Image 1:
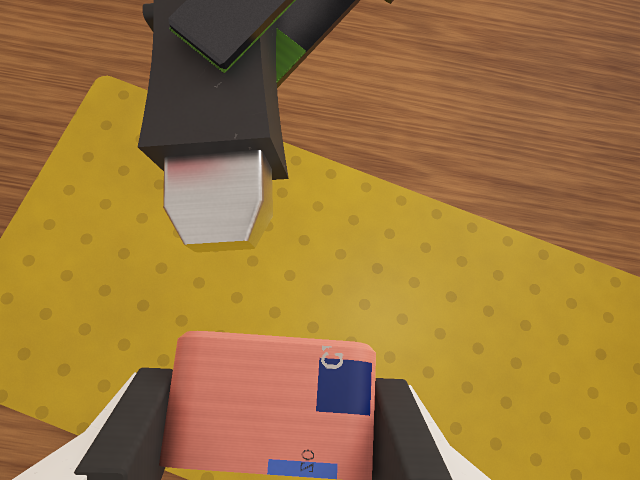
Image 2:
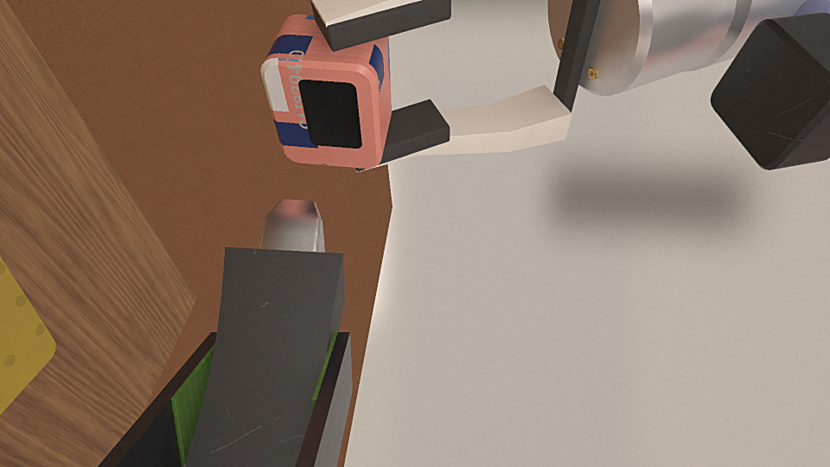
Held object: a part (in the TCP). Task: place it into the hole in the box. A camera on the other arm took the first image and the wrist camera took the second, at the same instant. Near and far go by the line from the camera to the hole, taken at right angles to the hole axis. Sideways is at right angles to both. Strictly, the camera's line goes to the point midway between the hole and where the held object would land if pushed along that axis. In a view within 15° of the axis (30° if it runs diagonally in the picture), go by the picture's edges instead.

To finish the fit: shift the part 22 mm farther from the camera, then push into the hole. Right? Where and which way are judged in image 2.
Not yet. That move goes the wrong way. Tilt the part's rear end 8° left and 4° closer to the camera, pivoting on its tip. Roll it 6° counterclockwise, as seen from its rear end. Shift the part 22 mm closer to the camera. Then slide it straight in.
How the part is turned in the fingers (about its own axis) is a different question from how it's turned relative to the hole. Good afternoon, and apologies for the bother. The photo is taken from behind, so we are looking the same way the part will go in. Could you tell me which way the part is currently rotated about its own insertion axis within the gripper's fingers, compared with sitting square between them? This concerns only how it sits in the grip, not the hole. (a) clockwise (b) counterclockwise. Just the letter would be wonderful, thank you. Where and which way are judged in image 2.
a
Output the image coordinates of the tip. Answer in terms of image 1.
(220, 246)
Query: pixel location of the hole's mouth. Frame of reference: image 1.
(290, 346)
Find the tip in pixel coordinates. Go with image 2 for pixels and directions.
(300, 214)
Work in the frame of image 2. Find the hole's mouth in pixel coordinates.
(331, 116)
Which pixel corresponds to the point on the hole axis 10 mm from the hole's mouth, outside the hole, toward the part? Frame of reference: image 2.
(325, 136)
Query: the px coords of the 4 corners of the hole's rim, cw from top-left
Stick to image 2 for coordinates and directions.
(296, 78), (355, 83), (362, 149), (311, 145)
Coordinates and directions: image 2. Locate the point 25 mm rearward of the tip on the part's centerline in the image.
(290, 284)
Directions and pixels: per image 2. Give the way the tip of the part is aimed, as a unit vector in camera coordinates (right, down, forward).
[0.00, -0.85, 0.52]
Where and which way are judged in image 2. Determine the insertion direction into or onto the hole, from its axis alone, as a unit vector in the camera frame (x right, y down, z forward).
[0.11, -0.79, 0.61]
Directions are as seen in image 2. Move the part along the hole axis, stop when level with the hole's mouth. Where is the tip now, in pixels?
(318, 160)
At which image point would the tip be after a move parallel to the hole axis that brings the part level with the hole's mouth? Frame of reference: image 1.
(207, 345)
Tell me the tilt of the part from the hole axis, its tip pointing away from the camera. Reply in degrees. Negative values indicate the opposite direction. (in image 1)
6
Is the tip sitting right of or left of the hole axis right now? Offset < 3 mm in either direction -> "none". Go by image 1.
left
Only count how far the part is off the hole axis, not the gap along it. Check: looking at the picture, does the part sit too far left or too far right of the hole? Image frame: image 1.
Too far left
